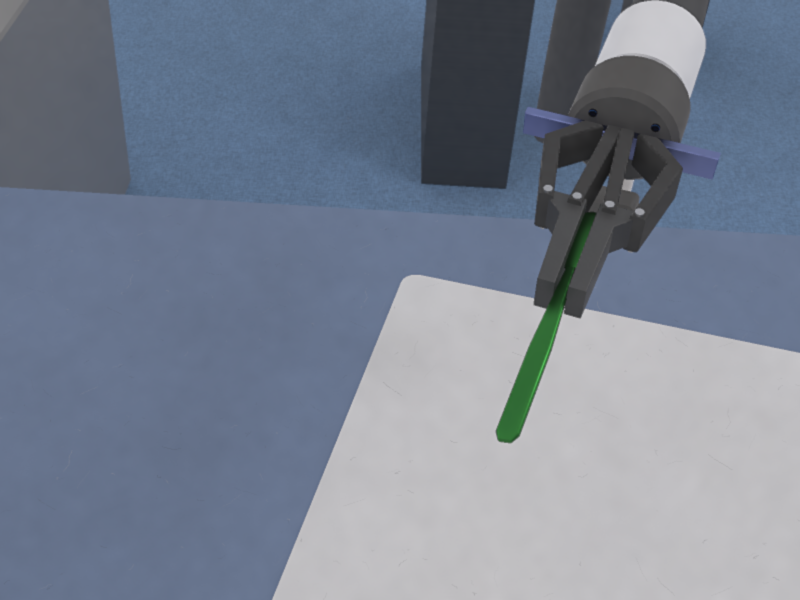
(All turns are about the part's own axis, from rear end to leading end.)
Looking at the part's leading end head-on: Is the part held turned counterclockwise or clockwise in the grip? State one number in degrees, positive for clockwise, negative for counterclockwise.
-19
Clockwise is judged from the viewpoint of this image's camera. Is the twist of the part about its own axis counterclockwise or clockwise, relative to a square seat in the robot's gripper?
Counterclockwise
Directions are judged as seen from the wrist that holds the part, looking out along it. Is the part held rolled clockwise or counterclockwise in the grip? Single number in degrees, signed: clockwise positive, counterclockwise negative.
19
